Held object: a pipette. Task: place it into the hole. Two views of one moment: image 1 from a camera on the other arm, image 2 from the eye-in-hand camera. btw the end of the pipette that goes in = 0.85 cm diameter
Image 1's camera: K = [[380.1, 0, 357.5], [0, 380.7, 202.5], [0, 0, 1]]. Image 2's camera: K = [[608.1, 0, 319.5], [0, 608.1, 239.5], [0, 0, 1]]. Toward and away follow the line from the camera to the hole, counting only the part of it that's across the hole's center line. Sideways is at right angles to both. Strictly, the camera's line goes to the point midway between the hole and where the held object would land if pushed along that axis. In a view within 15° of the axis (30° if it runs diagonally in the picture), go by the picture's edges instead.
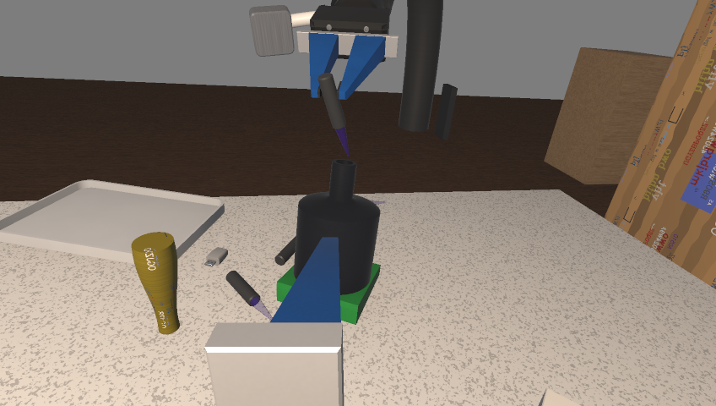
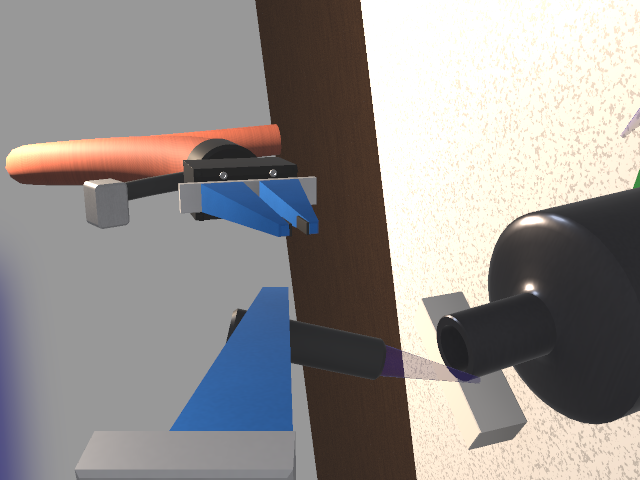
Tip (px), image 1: [348, 156]
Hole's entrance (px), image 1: [344, 162]
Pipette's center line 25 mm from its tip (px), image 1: [340, 129]
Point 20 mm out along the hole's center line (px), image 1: [347, 137]
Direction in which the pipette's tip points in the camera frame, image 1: [0.23, 0.75, 0.62]
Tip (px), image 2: [479, 380]
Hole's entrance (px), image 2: [454, 348]
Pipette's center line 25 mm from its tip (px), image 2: [392, 362]
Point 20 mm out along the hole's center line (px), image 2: [394, 366]
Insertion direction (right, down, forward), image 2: [0.92, -0.20, 0.33]
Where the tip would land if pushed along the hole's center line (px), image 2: [484, 378]
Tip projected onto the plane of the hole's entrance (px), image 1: [348, 158]

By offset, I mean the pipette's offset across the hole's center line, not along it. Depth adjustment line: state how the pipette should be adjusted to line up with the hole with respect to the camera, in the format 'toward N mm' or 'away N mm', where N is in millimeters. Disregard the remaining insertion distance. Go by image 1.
toward 14.5 mm

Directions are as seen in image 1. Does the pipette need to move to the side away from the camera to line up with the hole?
No

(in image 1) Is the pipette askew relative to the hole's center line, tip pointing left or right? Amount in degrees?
20° right

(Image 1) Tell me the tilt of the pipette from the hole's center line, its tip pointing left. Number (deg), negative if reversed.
-20

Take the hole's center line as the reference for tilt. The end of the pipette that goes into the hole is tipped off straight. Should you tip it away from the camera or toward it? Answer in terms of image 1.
toward

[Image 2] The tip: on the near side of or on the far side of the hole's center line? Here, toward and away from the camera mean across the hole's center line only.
Near side
